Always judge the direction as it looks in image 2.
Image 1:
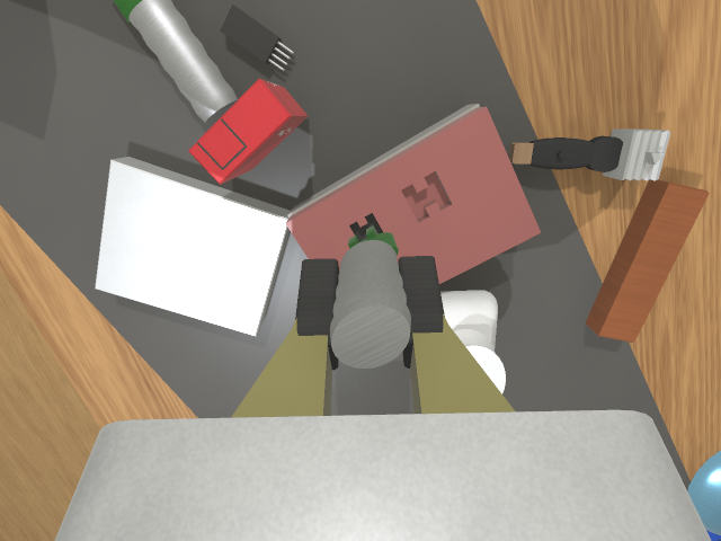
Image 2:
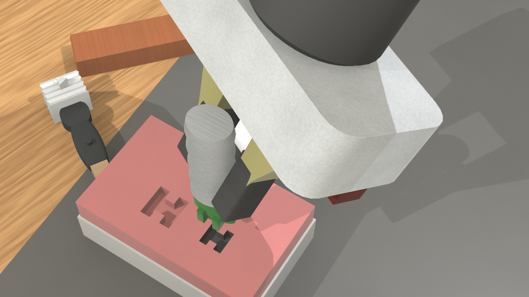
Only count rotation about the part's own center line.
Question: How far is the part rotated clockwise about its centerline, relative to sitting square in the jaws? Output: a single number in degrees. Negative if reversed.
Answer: -28
